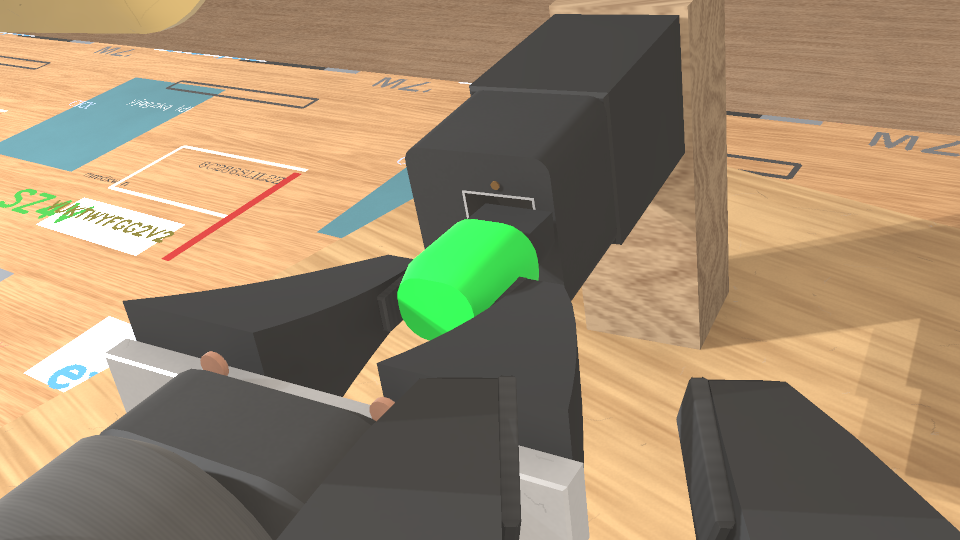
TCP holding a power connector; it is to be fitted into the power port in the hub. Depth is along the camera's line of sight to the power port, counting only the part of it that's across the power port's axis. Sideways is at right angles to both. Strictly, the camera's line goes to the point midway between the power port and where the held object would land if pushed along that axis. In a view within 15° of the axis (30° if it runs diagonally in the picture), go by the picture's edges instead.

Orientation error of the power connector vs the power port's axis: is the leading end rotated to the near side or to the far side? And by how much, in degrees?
2 deg to the far side

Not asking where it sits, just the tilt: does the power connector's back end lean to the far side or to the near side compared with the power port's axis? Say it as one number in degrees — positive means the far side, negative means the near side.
-2

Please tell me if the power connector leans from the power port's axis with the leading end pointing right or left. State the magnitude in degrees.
4 deg right

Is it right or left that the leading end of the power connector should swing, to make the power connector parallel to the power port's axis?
left

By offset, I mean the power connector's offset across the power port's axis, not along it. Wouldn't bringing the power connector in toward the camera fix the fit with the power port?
No
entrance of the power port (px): [501, 220]
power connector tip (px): [521, 231]
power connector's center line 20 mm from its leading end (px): [474, 275]
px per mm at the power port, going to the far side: 3.4
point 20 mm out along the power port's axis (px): [457, 269]
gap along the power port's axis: 3.0 mm
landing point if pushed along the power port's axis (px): [527, 224]
